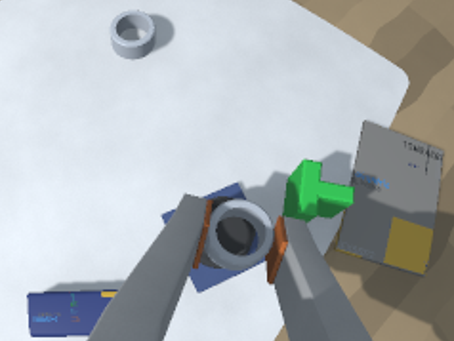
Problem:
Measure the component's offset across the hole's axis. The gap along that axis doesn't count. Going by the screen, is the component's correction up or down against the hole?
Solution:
The correction is up on the screen.
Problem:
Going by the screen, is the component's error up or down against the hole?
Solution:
The error is down on the screen.
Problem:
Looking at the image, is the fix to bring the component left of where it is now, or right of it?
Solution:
The fix is to bring it left.
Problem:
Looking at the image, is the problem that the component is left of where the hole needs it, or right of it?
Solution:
It's right of it.
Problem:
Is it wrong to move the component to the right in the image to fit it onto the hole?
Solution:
Yes
